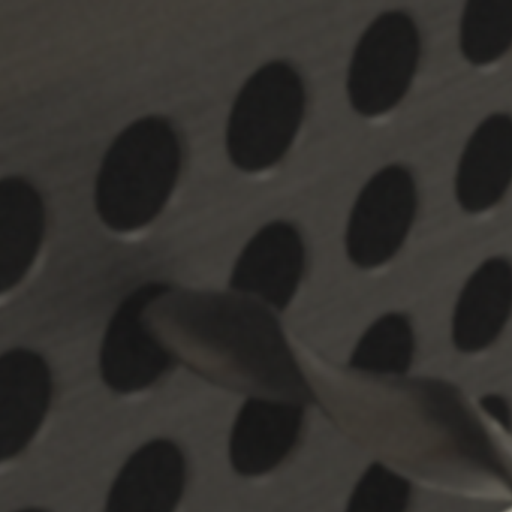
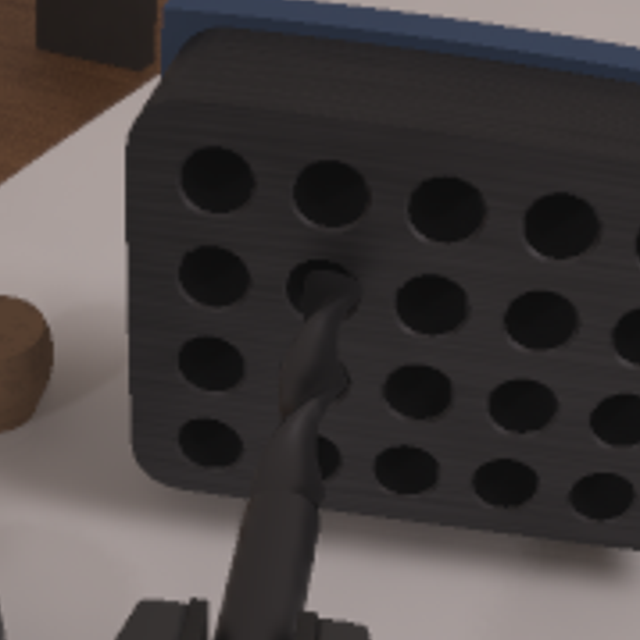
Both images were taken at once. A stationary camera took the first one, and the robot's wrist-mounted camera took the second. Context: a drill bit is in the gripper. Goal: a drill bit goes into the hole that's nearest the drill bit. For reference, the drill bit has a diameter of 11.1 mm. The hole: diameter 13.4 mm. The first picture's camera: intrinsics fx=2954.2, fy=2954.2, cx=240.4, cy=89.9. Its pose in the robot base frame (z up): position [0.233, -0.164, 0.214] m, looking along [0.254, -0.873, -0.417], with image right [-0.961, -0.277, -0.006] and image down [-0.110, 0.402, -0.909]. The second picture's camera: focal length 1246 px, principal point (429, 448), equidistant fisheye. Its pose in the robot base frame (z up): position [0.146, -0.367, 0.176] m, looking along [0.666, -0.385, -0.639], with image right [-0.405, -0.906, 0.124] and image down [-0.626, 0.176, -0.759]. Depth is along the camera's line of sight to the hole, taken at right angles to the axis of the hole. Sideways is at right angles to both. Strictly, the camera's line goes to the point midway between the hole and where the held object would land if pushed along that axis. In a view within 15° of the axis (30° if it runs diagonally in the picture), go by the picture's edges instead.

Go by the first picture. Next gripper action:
Shift the drill bit 4.4 mm down in the image. Then guide it straight in.
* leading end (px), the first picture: (173, 310)
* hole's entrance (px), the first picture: (146, 340)
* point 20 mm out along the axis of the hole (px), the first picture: (275, 402)
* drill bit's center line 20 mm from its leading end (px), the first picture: (303, 371)
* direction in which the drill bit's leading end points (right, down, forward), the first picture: [-0.72, -0.28, 0.63]
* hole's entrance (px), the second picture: (321, 293)
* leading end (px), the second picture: (335, 283)
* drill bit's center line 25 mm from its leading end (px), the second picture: (317, 363)
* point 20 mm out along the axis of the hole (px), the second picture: (306, 354)
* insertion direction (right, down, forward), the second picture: [0.06, -0.64, 0.77]
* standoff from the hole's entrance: 1.8 mm
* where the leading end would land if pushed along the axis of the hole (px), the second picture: (336, 278)
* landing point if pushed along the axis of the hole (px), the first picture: (162, 304)
